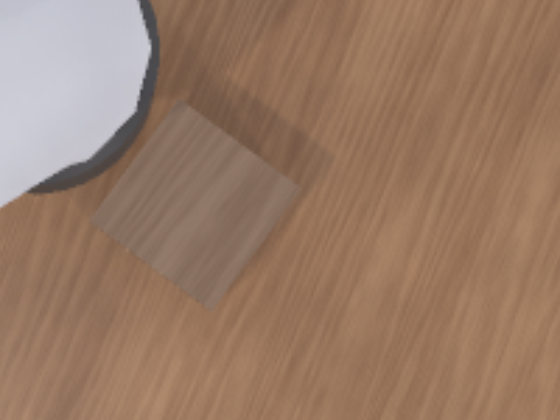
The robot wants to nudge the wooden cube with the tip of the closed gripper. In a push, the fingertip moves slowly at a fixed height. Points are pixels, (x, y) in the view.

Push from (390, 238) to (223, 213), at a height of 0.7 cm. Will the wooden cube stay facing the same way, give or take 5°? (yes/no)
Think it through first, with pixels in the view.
In the view, it goes mostly left.
The center of mass is at (192, 206).
The push's line passes through the center of mass.
Pushing left, through the center of mass, slides it with almost no turn.
Answer: yes
